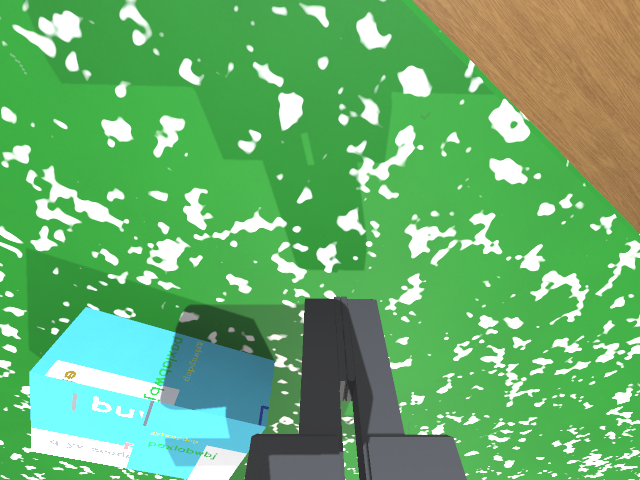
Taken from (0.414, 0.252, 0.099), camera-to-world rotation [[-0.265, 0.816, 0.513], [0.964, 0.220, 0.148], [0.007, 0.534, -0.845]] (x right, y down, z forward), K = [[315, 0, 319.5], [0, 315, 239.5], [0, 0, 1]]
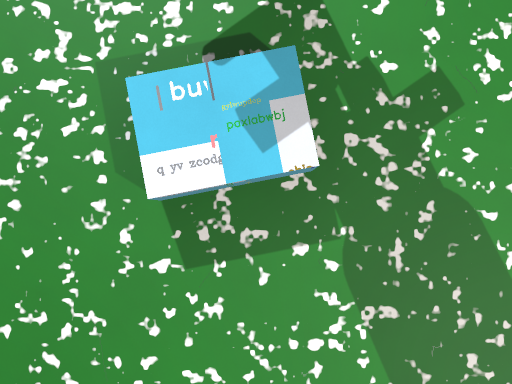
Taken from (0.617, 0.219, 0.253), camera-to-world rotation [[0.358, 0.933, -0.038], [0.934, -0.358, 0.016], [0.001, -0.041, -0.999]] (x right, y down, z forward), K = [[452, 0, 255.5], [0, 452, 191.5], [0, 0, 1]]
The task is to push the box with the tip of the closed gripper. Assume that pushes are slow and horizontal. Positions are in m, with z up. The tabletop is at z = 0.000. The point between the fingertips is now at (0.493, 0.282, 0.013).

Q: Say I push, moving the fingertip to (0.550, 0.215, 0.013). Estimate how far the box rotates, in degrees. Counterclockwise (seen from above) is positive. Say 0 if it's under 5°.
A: 24

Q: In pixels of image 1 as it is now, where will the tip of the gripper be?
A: (154, 370)

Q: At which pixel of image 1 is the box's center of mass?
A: (160, 403)
